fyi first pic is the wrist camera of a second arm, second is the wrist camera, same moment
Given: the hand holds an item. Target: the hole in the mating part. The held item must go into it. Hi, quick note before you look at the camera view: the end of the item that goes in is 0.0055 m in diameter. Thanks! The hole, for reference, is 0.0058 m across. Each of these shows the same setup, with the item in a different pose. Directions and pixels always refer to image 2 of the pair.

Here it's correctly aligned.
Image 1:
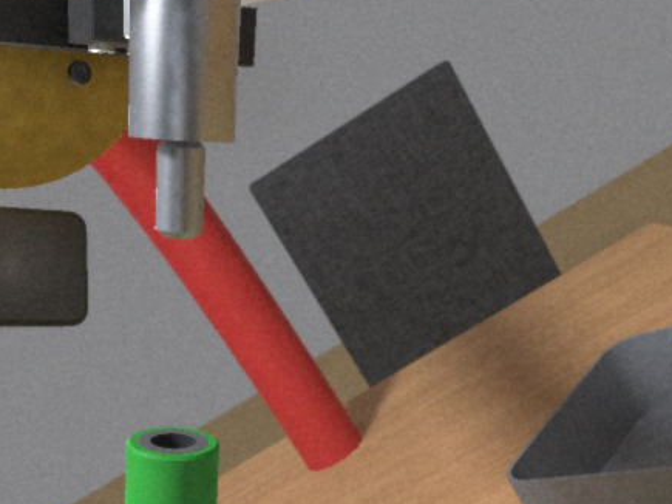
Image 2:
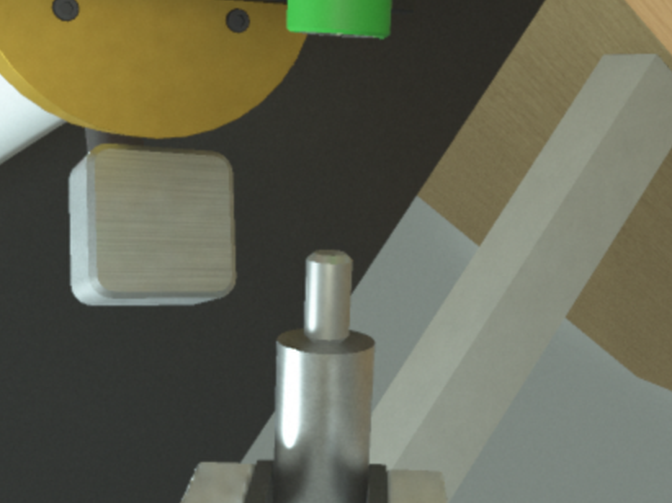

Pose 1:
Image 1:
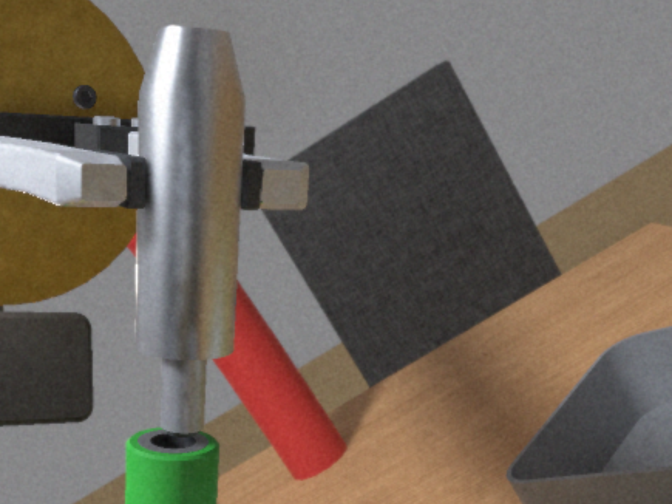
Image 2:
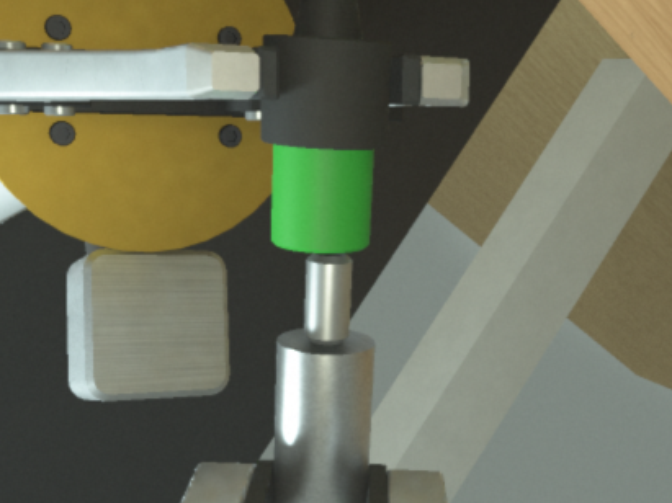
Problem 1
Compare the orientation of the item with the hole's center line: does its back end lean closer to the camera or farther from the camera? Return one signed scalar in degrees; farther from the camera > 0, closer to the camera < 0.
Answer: 0

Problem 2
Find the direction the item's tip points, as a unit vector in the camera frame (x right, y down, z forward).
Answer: [0.06, -0.97, -0.24]

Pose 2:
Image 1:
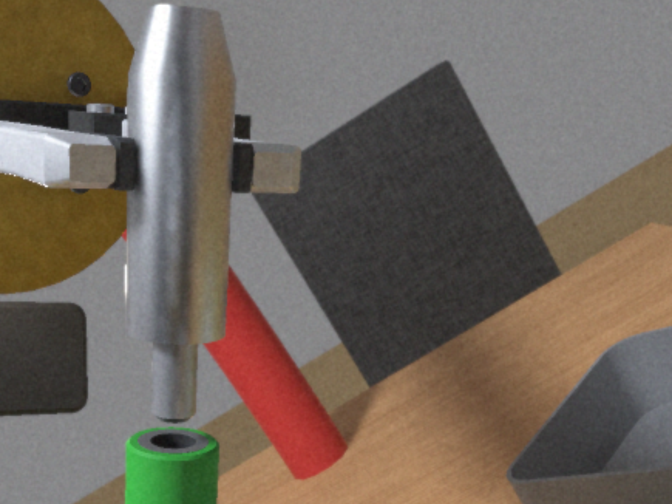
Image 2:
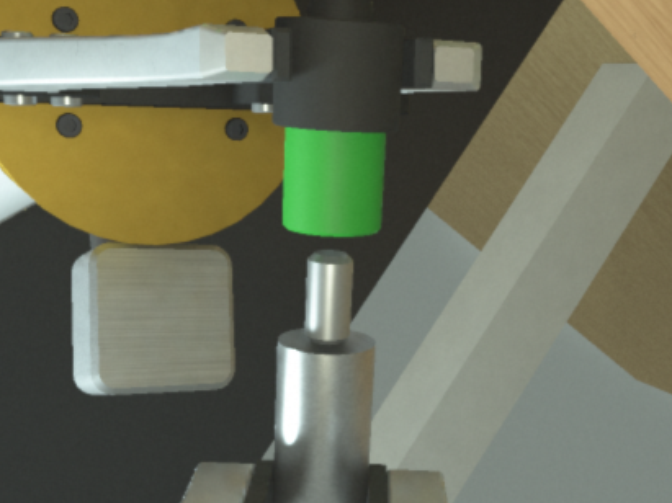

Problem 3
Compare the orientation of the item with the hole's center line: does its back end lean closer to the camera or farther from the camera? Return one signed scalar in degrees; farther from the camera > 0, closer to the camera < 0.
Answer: 0

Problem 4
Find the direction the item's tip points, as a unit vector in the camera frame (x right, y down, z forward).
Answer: [0.07, -0.97, -0.23]

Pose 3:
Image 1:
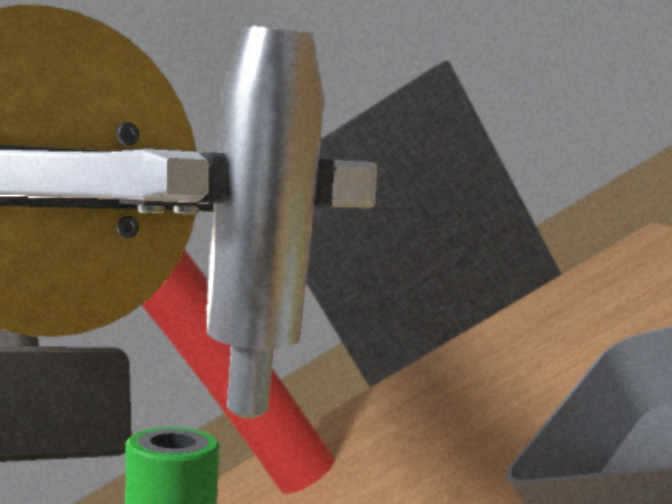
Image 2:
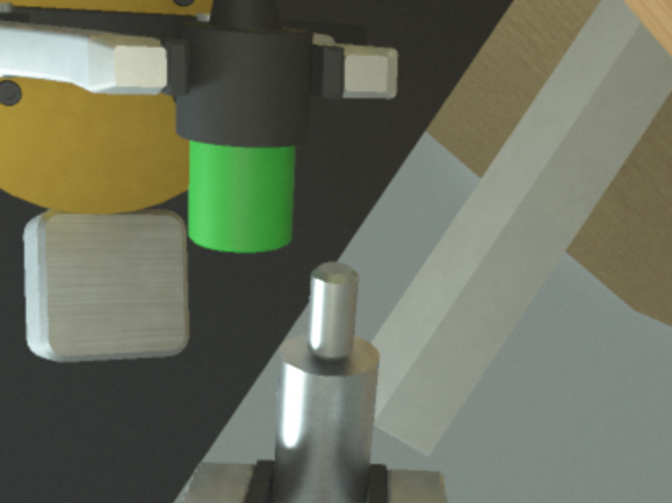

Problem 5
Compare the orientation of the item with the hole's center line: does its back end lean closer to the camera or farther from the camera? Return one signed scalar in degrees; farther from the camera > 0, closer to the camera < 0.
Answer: 5

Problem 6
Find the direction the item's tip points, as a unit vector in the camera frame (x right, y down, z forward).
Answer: [0.10, -0.92, -0.39]

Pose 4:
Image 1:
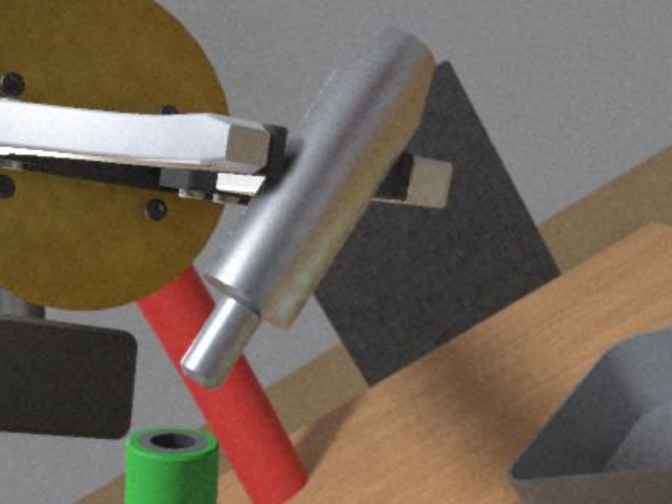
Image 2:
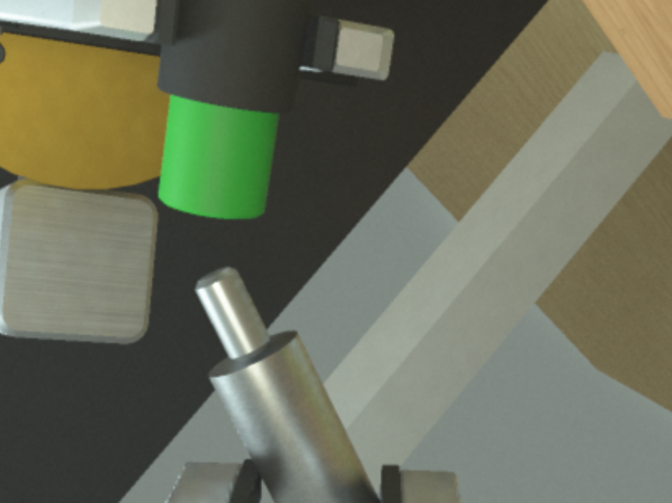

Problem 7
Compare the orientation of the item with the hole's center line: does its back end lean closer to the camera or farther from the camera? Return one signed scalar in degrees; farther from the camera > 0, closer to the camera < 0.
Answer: -8

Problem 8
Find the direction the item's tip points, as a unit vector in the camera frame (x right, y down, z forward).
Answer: [-0.40, -0.89, -0.22]

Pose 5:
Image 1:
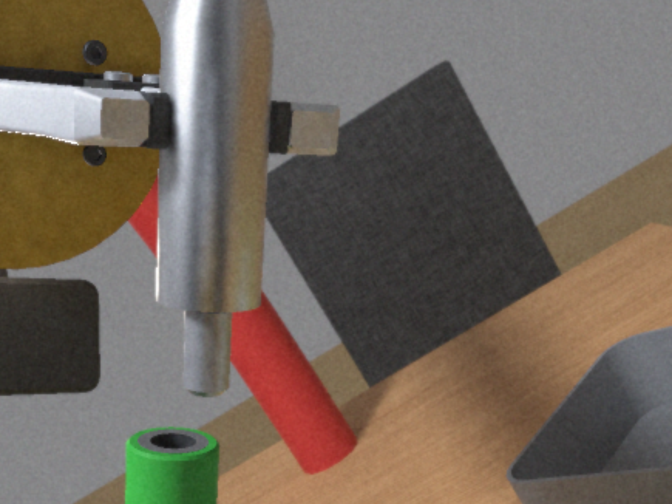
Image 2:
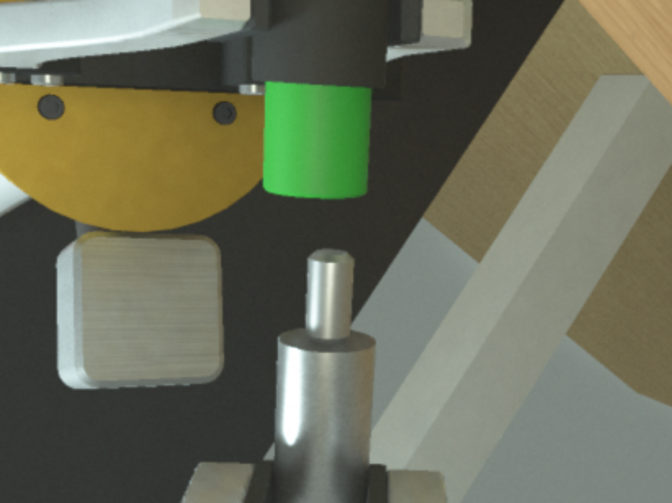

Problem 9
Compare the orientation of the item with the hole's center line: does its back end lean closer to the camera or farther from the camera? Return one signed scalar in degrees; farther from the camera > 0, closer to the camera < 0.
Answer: 0

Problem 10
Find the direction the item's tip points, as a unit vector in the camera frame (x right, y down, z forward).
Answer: [0.07, -0.97, -0.22]
